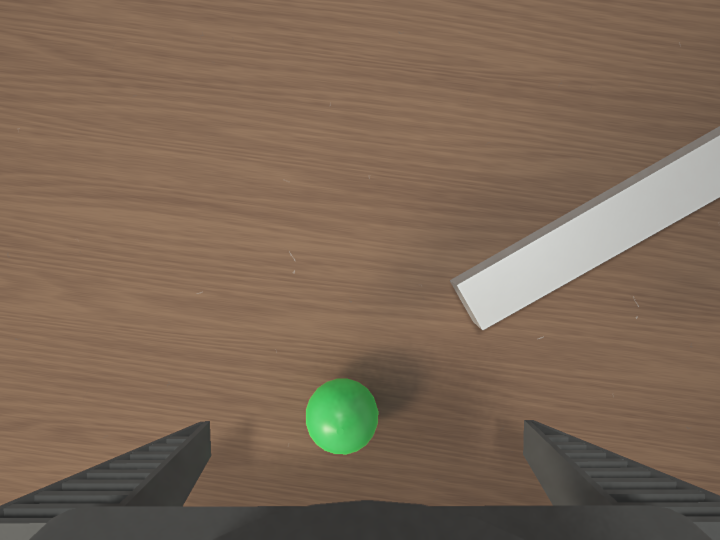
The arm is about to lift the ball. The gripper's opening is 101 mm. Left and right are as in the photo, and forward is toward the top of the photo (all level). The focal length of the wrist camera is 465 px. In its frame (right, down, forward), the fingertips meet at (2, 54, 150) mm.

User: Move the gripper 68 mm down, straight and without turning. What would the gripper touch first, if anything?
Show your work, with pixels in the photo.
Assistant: Path of the gripper's tip: (366, 437) to (366, 372)
Height above the table: 57 mm to -11 mm
After 58 mm, a finger hits the table at (483, 366).
Answer: The table

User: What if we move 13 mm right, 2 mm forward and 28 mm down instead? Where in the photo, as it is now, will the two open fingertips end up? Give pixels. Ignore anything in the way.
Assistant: (268, 401) and (533, 399)

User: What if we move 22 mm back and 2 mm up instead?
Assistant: (210, 506) and (523, 505)
